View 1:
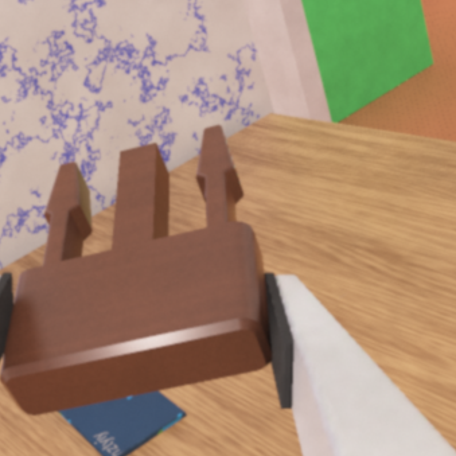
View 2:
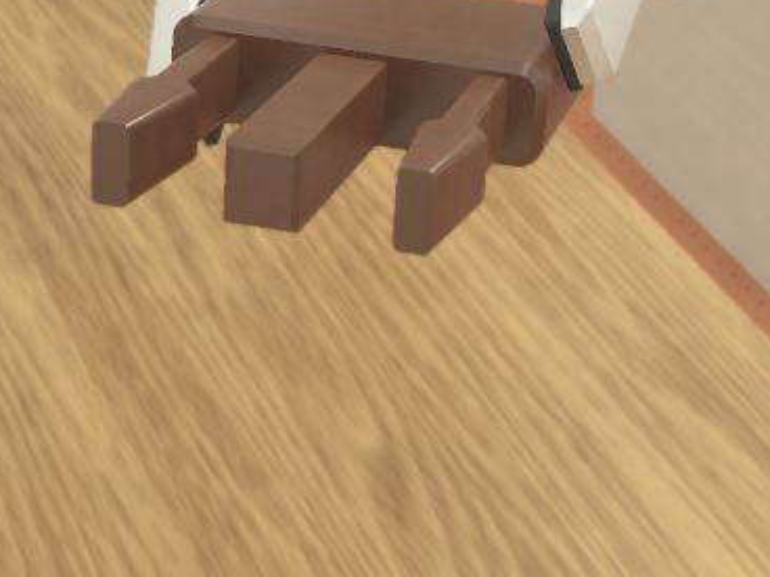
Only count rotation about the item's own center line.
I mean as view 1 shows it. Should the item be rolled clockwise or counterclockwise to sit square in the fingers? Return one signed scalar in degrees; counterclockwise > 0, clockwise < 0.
-17
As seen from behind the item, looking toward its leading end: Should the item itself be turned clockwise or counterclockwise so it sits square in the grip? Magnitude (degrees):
17 degrees clockwise
